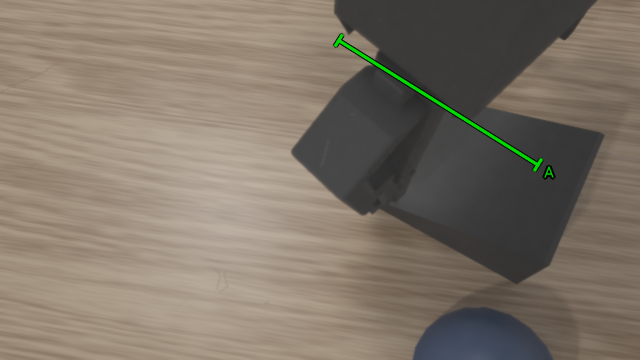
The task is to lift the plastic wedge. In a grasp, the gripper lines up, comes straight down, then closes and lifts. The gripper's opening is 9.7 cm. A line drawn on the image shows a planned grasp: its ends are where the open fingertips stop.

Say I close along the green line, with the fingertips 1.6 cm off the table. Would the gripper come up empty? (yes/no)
yes
